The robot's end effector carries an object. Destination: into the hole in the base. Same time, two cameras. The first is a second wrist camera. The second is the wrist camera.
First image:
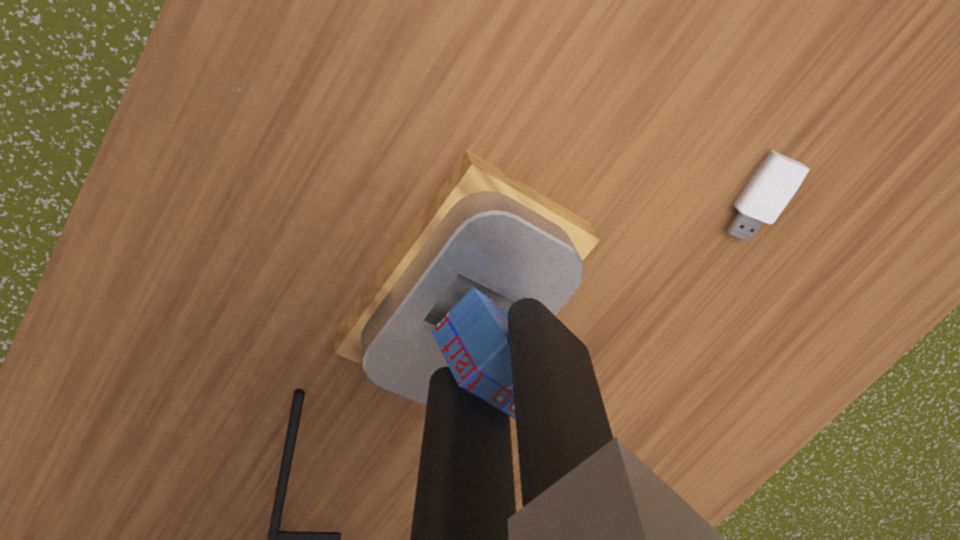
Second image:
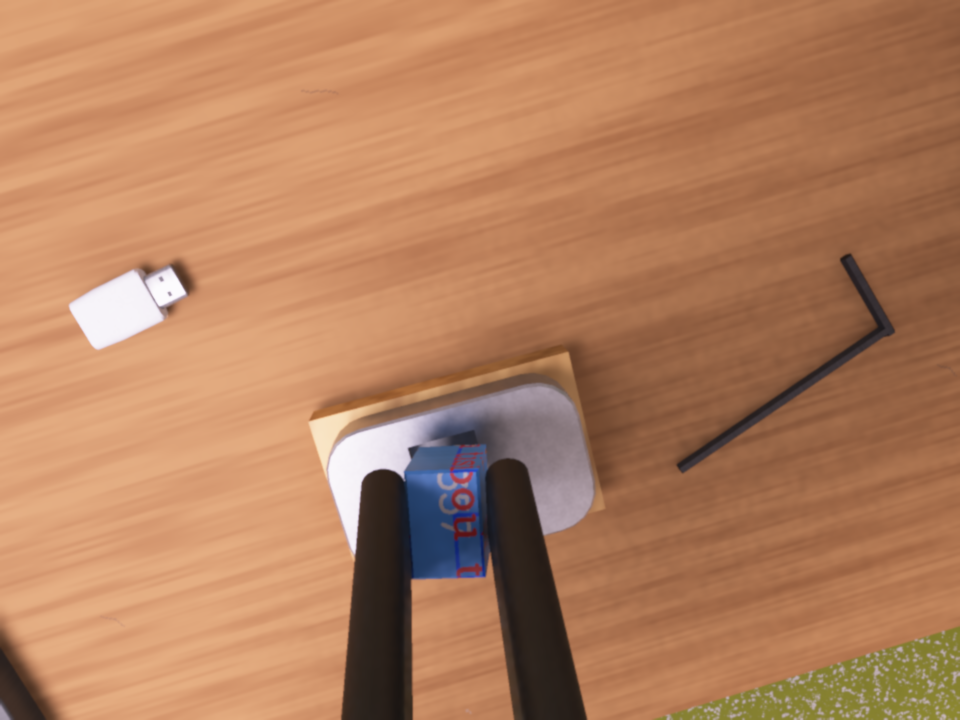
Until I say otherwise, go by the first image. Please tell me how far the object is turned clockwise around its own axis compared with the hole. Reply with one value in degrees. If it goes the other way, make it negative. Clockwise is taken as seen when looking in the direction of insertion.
11
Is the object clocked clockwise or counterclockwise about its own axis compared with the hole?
clockwise
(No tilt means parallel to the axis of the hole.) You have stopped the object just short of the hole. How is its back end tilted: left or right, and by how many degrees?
Right, 10°
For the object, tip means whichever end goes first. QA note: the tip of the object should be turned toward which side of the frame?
Right
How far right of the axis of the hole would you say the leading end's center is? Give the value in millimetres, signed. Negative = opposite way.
-0.3
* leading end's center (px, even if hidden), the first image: (481, 328)
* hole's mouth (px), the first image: (478, 315)
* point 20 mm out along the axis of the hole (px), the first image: (494, 369)
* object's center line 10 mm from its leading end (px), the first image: (496, 353)
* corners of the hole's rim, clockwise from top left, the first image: (459, 273), (532, 310), (496, 353), (423, 320)
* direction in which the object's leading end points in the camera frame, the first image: [-0.35, -0.50, 0.79]
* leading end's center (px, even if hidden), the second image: (455, 493)
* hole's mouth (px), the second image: (453, 484)
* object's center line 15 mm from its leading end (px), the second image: (448, 515)
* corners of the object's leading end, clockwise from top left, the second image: (422, 449), (483, 446), (489, 537), (429, 539)
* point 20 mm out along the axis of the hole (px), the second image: (457, 522)
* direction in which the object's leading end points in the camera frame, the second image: [0.07, -0.12, 0.99]
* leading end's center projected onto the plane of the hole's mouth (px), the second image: (455, 484)
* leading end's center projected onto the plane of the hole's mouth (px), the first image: (477, 315)
